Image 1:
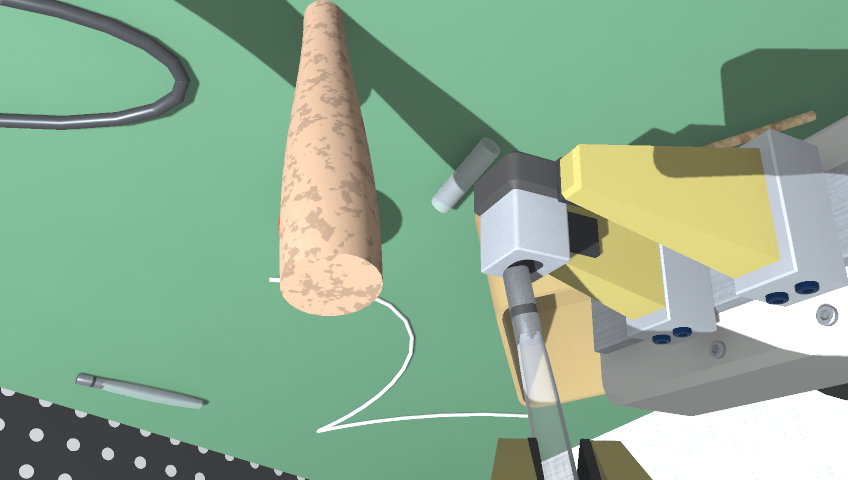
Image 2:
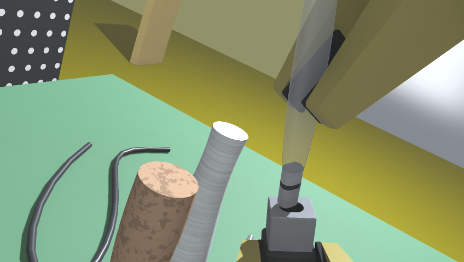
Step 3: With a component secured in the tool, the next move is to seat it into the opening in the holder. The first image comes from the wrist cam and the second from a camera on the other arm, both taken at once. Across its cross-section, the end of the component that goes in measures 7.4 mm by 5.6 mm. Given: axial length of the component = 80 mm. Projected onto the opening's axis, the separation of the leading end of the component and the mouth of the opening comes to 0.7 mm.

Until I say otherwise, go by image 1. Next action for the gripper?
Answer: Swing the component's tail end 10° left and 5° towards the camera, pivoting on its tip. Twist it 26° clockwise, as seen from its tail end. Move the component 2 mm right. Then guide it straight in.
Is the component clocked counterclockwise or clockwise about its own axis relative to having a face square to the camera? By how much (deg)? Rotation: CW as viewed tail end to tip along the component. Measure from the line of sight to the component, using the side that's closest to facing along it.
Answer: clockwise, 10°
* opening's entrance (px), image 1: [524, 267]
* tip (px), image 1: [515, 271]
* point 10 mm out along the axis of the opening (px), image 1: [526, 310]
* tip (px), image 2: [287, 202]
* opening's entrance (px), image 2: [291, 206]
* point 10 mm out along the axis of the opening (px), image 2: [294, 182]
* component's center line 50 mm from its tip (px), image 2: [308, 77]
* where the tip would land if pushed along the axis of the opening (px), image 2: [287, 204]
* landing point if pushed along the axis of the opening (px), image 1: [514, 268]
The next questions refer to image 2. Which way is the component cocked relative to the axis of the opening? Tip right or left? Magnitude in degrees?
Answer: left, 3°
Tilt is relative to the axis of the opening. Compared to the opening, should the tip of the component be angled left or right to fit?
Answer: Right.
